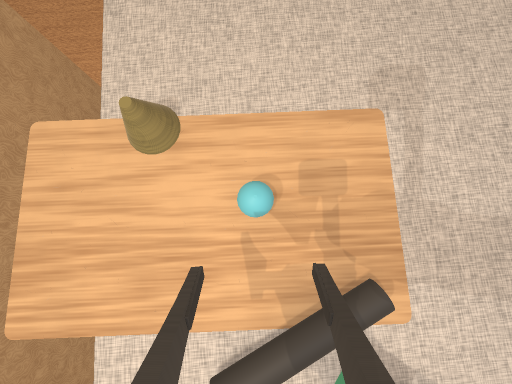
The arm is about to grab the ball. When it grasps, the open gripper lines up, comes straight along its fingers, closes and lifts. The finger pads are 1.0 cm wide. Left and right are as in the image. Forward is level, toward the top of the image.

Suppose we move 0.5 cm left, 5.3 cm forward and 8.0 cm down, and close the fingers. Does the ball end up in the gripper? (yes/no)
yes
